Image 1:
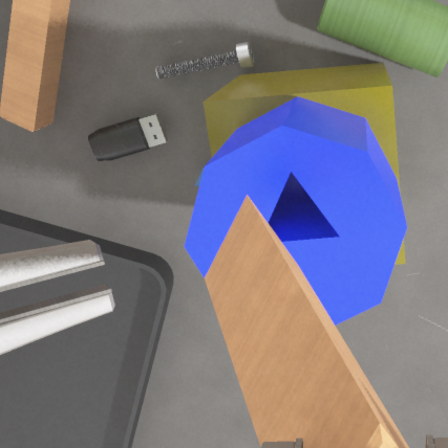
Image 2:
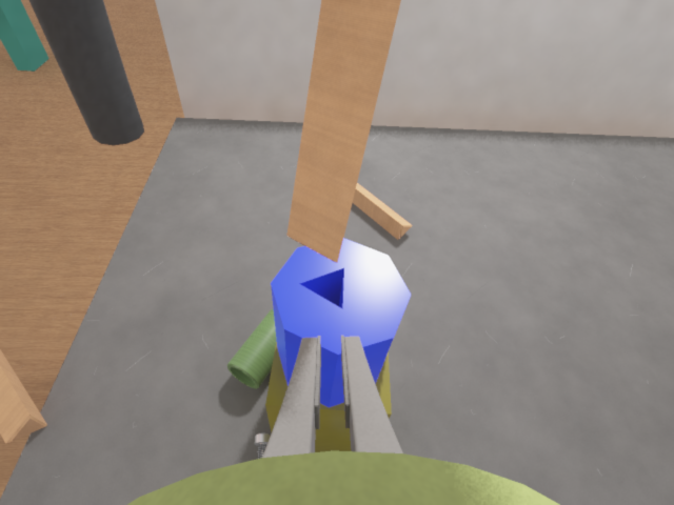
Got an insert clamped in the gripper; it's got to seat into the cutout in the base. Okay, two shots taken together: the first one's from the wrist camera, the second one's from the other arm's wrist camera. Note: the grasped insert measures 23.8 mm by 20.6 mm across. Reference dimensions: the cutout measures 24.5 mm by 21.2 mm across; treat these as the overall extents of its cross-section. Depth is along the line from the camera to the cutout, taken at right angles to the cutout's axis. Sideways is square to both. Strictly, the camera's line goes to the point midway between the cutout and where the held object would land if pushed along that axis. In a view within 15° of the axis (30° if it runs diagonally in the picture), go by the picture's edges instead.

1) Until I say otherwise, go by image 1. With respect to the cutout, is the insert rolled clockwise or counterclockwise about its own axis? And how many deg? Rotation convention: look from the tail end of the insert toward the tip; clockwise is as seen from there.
4° clockwise
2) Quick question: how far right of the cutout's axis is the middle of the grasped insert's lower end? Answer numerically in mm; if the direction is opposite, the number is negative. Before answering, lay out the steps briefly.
Tip at [249, 244], cutout at [296, 217]
Gap along the axis ≈ 37.5 mm
Pushed straight in, it lands at [266, 205]
Its miss has a component of 32.8 px left
Scale that way ≈ 3.41 px/mm
Offset = 32.8 / 3.41 = 9.6 mm
Answer: -9.6
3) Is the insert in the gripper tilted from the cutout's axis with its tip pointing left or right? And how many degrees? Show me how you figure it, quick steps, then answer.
Tip at [249, 244]
50 mm back along its center line: [297, 341]
If it were straight, that would be at [215, 326]
The difference has a component of 83.0 px right
At about 5.27 px/mm, that's 83.0 / 5.27 = 15.7 mm
Its tail end leans asin(15.7 / 50) = 18° that way, so its tip points left
Answer: 18° left
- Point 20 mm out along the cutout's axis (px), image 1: [291, 237]
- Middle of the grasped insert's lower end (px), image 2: [321, 245]
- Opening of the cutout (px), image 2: [328, 286]
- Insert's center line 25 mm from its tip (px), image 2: [334, 184]
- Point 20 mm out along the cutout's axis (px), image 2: [331, 259]
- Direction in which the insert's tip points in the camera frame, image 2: [-0.20, 0.84, 0.51]
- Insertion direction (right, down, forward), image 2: [-0.08, 0.66, 0.75]
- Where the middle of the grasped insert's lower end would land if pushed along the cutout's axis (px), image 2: [318, 300]
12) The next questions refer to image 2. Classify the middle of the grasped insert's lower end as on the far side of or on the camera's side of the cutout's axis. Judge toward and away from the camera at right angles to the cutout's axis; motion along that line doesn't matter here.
Camera's side
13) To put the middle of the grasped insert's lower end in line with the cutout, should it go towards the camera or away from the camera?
Away
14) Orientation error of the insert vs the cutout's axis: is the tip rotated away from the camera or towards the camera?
Towards
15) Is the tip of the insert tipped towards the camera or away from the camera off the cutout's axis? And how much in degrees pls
17° towards
